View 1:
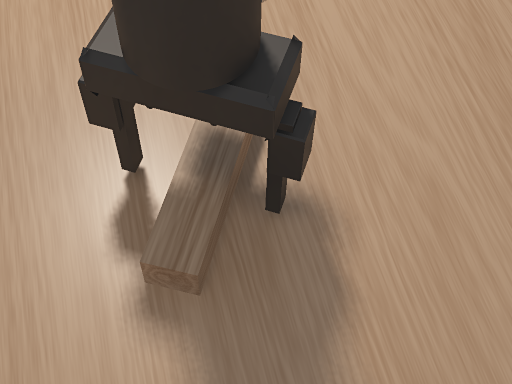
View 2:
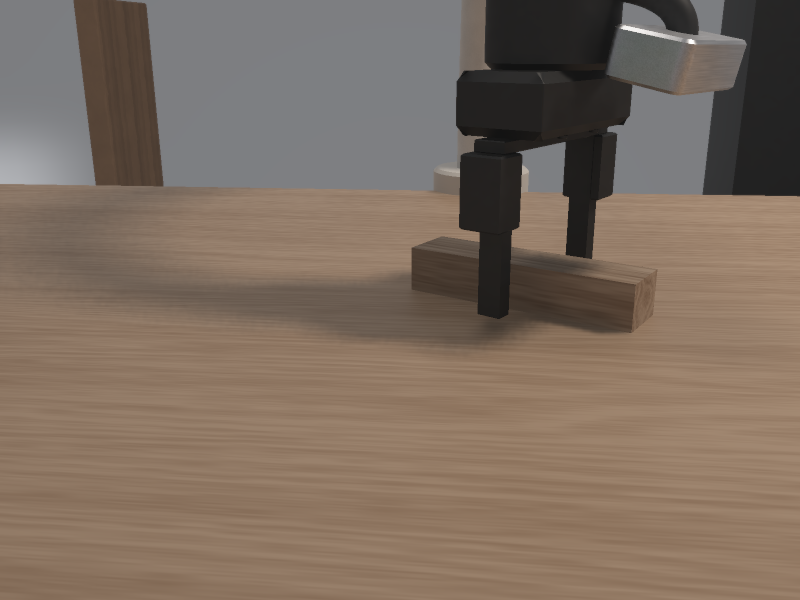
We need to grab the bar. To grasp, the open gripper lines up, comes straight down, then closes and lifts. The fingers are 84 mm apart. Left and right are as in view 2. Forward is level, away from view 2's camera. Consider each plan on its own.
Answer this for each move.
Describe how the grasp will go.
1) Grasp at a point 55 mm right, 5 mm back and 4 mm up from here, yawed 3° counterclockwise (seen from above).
A finger hits the bar on the way in.
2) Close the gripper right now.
It's held firmly, and lifts cleanly.
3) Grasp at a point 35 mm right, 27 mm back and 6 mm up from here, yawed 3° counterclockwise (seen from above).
It's held firmly, and lifts cleanly.
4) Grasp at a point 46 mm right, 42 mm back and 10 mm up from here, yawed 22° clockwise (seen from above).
It slips out as the fingers close.
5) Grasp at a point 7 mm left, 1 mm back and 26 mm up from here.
The fingers miss it, and close on air.
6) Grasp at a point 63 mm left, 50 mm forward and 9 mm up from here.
The fingers miss it, and close on air.
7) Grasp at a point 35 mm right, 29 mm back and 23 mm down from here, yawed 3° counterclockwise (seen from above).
A finger hits the table on the way in.
